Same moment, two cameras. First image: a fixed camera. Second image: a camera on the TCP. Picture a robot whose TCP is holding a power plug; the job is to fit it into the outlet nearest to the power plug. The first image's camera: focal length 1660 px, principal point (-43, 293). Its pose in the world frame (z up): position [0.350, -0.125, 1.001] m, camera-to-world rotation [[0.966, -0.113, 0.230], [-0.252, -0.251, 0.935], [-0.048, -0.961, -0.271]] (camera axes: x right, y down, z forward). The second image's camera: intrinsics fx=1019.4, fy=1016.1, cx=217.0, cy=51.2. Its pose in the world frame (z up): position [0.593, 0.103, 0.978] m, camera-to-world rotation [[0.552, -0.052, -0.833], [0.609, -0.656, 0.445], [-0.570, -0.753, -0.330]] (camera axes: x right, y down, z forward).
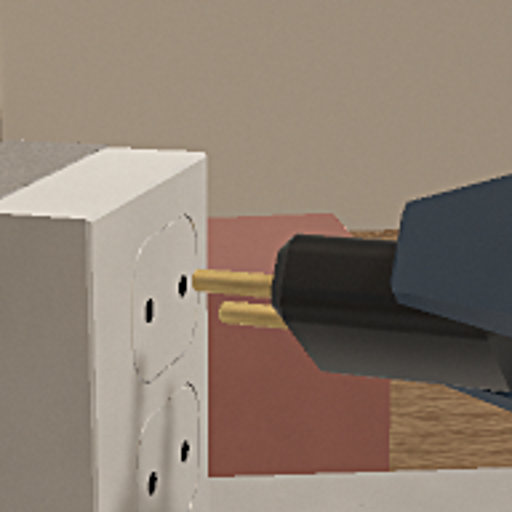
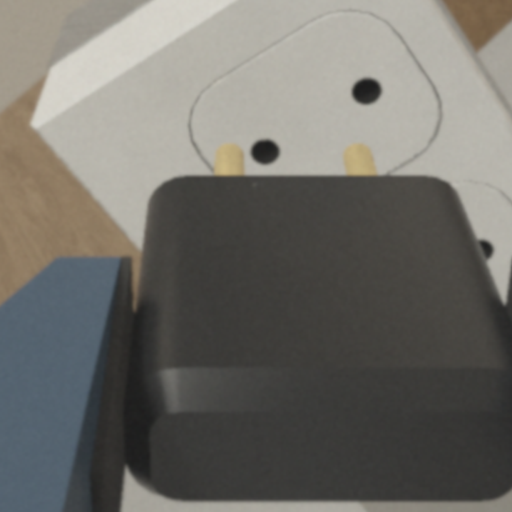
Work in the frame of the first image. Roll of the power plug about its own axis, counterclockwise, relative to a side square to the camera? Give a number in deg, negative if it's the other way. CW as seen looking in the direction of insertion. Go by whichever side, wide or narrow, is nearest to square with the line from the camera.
-18

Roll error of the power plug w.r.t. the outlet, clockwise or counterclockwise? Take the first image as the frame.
clockwise

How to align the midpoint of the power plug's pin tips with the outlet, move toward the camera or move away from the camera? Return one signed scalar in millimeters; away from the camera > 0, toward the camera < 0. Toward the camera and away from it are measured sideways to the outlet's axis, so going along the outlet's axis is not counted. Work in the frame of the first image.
4

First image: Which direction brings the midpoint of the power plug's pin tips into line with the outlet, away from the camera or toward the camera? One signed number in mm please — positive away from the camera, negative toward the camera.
4

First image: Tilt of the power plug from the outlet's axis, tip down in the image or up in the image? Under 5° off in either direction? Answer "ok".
ok

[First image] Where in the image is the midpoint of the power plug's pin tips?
(208, 296)

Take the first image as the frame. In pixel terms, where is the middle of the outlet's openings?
(166, 298)

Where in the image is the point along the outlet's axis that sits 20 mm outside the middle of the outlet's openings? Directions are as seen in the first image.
(263, 307)

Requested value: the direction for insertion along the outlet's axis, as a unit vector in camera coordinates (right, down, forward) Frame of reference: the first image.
[-0.89, -0.08, 0.46]

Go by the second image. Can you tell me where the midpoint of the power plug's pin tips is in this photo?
(293, 154)

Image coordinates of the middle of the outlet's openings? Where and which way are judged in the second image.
(315, 122)

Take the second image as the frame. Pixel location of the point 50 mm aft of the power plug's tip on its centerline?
(325, 390)

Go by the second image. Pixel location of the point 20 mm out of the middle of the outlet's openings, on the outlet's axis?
(327, 188)

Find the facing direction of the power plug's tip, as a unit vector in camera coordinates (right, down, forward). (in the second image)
[0.00, -0.40, 0.92]

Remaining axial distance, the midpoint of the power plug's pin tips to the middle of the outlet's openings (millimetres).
10 mm

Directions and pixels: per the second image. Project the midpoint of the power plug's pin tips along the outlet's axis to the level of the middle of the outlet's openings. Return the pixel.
(288, 122)

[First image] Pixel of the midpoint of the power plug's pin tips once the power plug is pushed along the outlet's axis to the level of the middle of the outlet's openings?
(160, 292)
